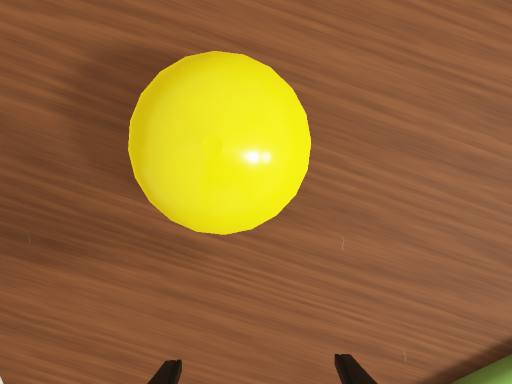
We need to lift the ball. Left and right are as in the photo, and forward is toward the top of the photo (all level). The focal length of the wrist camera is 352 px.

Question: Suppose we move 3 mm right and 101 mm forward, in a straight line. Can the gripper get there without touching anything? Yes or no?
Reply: No

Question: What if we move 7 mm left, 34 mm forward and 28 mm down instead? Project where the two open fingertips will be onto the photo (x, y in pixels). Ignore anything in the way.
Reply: (176, 245) and (303, 241)

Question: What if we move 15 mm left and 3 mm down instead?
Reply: (139, 359) and (288, 354)

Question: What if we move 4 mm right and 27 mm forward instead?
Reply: (191, 287) and (347, 281)

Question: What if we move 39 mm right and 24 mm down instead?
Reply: (290, 328) and (416, 324)

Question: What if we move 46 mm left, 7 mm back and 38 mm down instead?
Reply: (96, 327) and (212, 324)

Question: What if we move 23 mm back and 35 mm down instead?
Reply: (198, 363) and (314, 359)
